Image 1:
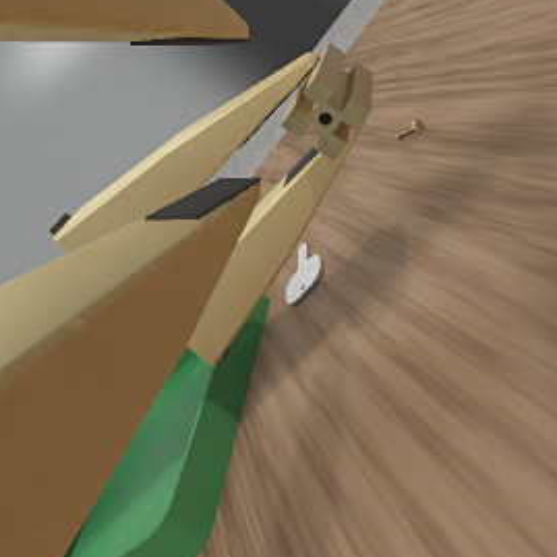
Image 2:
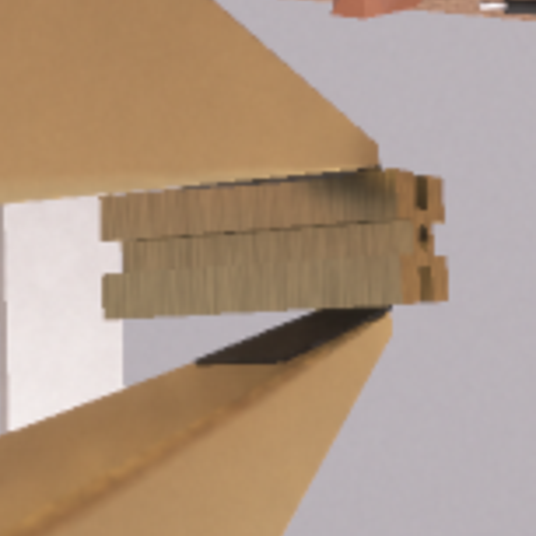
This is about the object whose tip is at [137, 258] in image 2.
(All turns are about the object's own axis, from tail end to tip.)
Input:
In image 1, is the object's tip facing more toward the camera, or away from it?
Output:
Toward

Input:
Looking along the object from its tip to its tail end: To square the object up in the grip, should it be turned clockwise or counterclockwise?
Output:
Clockwise

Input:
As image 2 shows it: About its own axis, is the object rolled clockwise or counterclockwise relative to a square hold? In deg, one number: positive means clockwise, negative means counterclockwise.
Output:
+6.9

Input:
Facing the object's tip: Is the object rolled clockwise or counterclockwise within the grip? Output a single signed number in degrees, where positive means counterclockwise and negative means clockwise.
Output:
+6.9

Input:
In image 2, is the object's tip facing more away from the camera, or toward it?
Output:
Away
